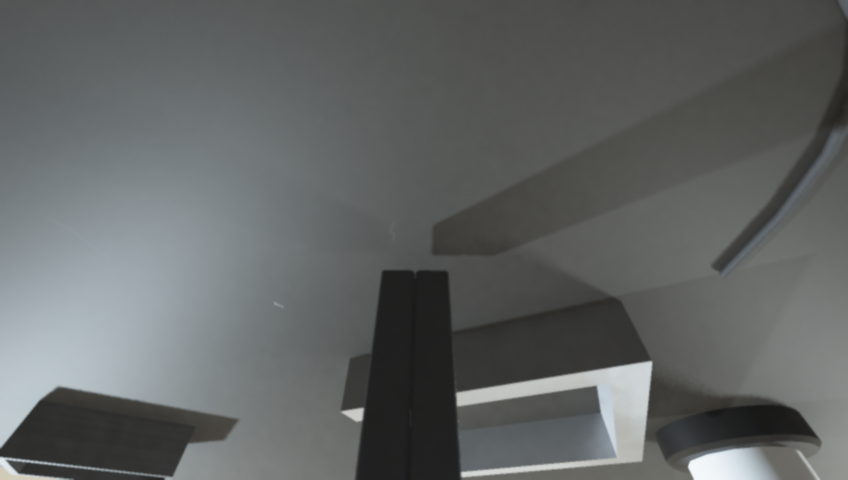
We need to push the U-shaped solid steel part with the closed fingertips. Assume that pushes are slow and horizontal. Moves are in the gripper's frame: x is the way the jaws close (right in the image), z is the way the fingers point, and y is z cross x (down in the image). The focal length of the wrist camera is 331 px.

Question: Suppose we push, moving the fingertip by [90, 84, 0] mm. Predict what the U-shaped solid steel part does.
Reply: It slides, and turns clockwise by about 20° (seen from above).
